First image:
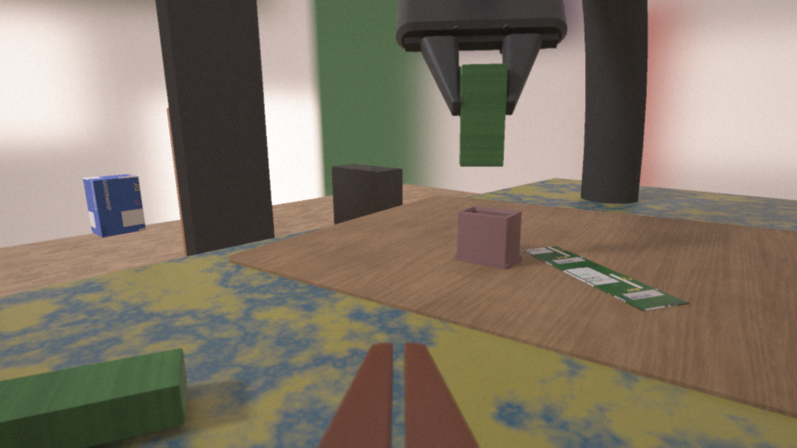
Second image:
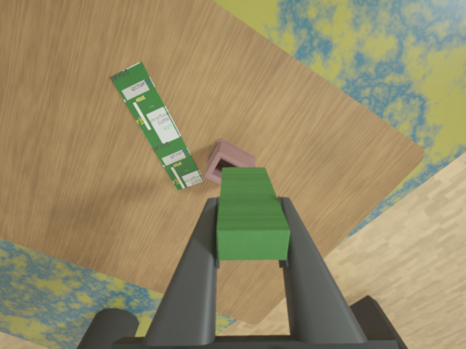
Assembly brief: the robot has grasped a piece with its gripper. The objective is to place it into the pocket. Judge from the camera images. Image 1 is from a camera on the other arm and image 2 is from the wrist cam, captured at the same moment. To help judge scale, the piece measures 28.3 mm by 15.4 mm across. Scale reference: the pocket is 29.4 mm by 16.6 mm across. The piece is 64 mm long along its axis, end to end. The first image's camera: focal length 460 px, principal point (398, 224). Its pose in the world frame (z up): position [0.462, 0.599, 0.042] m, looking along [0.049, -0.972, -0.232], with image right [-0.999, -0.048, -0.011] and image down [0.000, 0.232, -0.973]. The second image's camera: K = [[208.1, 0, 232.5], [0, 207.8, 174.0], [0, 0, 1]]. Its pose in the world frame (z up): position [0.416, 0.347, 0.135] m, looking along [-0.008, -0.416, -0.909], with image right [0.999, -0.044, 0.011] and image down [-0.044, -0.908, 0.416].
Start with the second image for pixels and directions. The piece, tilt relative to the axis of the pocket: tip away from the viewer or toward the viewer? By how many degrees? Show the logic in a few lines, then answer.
If it were straight, the piece would be seen about 26° from end-on
It's seen about 26° from end-on
Its rear end leans 26 - 26 = 0°
Final answer: 0 degrees
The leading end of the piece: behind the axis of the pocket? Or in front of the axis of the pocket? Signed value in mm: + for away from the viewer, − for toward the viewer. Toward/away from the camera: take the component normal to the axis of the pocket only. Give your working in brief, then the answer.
The second image: tip at (243, 177), pocket at (231, 174)
The first image: tip at (480, 165), pocket at (489, 211)
Let g be the gap along the axis, d the offset away from the second image's camera, and s the offset to the right in the second image
s ≈ 9.3 mm
In the second image it looks 1.7 mm out along the axis: 0.42 g + 0.91 d - 0.06 s = 1.7
In the first image it looks 30.8 mm out along the axis: 0.98 g + 0.2 d - 0.03 s = 30.8
Solving: g = 34.5 mm, d = -13.4 mm
Final answer: -13.4
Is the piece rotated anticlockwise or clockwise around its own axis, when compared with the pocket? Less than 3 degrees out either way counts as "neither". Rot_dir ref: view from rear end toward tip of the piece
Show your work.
Across its tip, its midline runs from (223, 177) to (263, 177)
Matched to the pocket, that would run from (226, 168) to (260, 186)
So it's rolled about 30° anticlockwise
Final answer: anticlockwise
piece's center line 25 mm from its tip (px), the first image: (481, 127)
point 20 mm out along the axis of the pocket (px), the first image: (490, 183)
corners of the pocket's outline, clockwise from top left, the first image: (465, 211), (475, 207), (513, 211), (504, 215)
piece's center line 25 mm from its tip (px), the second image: (246, 196)
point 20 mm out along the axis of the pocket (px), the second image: (231, 185)
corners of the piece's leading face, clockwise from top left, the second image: (223, 167), (264, 167), (262, 186), (223, 186)
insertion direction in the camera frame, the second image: [-0.01, -0.42, 0.91]
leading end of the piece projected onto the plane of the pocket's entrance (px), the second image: (241, 159)
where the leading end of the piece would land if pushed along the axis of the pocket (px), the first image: (479, 215)
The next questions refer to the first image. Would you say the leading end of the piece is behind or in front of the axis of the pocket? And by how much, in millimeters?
14.7 mm in front
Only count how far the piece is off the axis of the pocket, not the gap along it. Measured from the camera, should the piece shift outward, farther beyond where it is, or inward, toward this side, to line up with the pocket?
Outward
